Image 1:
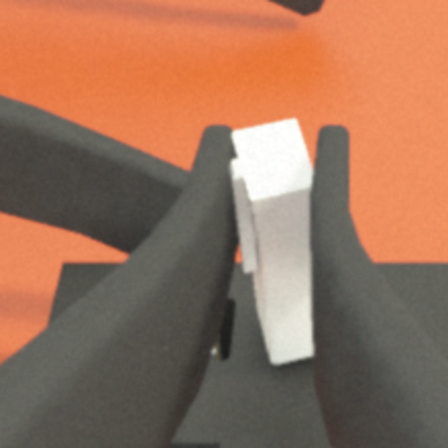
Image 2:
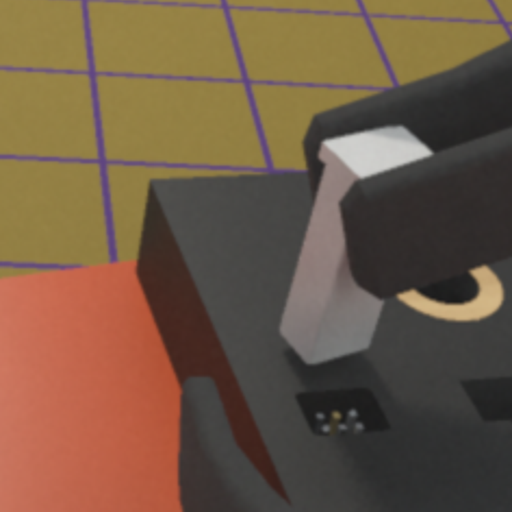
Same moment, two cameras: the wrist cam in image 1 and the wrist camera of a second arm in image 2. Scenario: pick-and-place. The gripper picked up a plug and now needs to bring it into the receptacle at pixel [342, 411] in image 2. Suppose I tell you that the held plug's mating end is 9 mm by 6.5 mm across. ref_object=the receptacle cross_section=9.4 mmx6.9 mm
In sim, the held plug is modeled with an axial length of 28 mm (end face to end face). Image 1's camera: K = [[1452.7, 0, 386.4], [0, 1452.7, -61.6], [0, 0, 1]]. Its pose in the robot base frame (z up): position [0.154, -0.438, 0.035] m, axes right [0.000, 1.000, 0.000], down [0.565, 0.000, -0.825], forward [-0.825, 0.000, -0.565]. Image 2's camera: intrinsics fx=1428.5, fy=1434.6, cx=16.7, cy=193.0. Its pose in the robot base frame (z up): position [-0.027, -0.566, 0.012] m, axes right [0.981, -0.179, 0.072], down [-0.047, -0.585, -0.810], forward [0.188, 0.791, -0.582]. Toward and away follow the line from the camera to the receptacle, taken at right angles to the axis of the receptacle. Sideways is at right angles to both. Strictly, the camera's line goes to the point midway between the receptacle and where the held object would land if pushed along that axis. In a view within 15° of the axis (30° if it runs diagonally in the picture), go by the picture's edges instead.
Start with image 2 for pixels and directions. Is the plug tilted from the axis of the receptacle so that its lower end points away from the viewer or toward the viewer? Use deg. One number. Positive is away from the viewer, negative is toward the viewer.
1
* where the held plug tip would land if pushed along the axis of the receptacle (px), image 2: (321, 348)
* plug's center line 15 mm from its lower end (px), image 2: (353, 241)
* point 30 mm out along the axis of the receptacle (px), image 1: (183, 138)
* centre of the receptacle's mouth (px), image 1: (204, 328)
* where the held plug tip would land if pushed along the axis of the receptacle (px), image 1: (292, 337)
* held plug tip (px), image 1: (291, 329)
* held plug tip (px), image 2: (323, 339)
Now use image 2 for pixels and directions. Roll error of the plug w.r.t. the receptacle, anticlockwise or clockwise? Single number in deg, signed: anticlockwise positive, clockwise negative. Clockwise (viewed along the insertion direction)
15
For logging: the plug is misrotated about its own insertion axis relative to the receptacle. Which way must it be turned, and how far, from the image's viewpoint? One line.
clockwise 15 degrees
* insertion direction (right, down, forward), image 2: [-0.07, 0.81, 0.58]
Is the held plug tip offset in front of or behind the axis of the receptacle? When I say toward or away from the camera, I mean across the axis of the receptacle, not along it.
behind
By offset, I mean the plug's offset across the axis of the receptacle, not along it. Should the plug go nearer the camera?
Yes
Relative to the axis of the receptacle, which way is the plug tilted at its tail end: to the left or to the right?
right
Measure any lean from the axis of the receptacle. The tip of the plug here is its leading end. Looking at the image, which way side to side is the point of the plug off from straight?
Left
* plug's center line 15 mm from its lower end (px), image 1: (282, 240)
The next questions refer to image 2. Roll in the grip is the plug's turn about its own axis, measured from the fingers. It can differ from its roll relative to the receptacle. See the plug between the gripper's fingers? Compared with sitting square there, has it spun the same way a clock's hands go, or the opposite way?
It has spun the opposite way to a clock's hands, by 15°.
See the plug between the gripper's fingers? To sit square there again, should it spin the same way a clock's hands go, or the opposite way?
It should spin the same way as a clock's hands, by 15°.
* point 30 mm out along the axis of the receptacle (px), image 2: (403, 196)
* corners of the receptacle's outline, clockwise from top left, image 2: (292, 393), (369, 387), (393, 430), (313, 436)
